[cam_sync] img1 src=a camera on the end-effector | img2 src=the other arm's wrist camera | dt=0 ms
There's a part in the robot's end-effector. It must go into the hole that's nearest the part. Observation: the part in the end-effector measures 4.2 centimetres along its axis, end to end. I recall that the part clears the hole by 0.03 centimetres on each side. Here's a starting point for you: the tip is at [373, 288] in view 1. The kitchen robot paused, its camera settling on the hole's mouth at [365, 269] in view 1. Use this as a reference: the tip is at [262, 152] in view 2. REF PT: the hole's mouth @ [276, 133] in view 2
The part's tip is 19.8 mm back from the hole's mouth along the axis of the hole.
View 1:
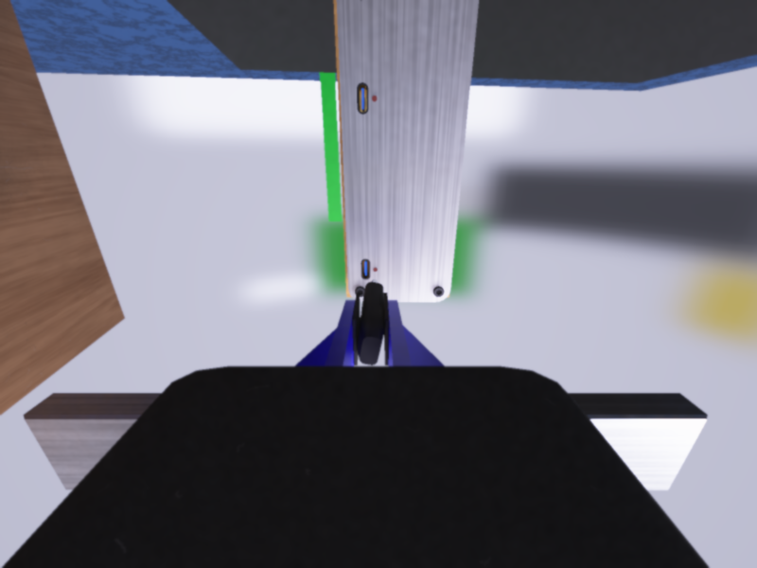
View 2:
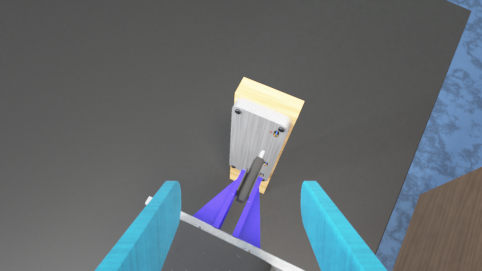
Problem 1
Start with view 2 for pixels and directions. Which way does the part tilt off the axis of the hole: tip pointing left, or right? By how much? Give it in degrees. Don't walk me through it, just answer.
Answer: 0 degrees

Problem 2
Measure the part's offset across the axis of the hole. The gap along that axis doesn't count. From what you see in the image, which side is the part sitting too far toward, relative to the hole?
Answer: The left

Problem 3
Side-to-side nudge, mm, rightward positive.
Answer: 3.7 mm

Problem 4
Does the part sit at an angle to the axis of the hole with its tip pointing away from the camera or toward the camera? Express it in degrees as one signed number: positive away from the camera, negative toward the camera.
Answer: 0

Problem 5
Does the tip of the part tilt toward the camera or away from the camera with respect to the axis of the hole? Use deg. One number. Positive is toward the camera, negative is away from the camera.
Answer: 0

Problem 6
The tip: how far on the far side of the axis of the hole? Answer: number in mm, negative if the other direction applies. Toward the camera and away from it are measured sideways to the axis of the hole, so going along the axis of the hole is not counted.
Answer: -0.7

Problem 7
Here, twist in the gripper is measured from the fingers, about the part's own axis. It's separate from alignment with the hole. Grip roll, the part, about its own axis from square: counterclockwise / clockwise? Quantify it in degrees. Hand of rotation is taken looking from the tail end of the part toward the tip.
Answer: Clockwise, 11 degrees

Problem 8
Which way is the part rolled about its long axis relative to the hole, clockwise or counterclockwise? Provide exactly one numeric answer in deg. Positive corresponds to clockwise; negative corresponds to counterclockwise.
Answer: +11

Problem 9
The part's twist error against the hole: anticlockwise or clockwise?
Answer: The twist error is clockwise.
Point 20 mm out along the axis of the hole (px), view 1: [363, 286]
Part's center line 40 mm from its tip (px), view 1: [370, 347]
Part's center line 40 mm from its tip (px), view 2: [241, 199]
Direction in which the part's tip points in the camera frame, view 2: [0.41, -0.81, 0.42]
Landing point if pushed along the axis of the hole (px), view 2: [272, 131]
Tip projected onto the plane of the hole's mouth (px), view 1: [373, 271]

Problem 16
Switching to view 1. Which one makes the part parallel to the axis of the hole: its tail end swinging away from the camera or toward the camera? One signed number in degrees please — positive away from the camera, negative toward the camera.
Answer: 0
